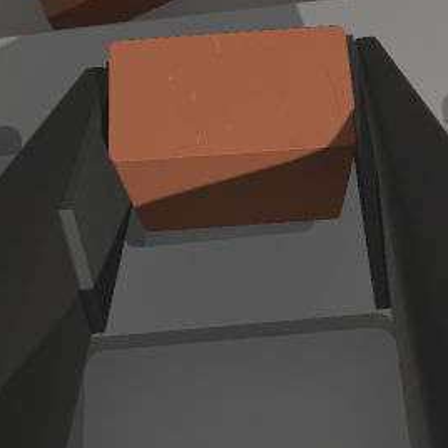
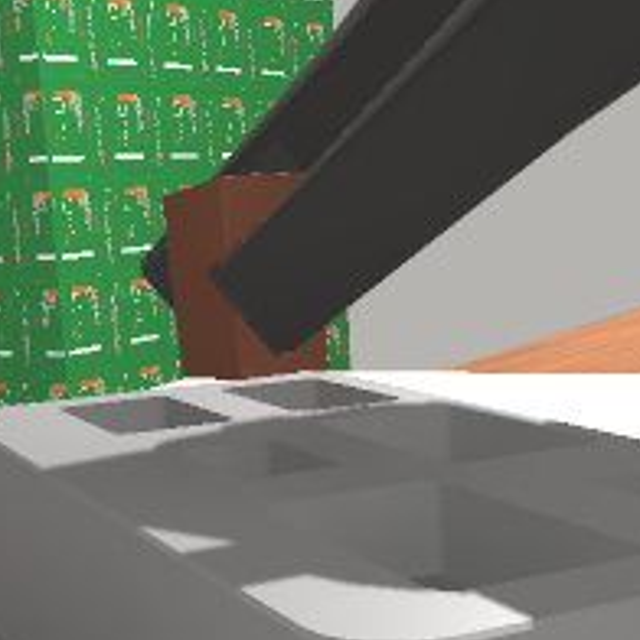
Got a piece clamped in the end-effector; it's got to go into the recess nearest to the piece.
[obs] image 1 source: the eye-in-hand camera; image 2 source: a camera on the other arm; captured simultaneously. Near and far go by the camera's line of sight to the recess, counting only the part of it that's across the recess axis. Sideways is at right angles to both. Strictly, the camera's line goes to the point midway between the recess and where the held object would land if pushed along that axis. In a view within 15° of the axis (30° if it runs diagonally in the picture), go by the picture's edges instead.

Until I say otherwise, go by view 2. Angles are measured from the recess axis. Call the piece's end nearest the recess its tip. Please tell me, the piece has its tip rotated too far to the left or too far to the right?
Too far to the right.
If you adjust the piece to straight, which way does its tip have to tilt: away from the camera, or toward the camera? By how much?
Away from the camera, 5 degrees
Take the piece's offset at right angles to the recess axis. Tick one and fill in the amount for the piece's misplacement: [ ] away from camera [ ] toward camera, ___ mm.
Away from camera, 6 mm
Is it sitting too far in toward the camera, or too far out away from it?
Too far out away from it
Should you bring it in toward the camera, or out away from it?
In toward the camera
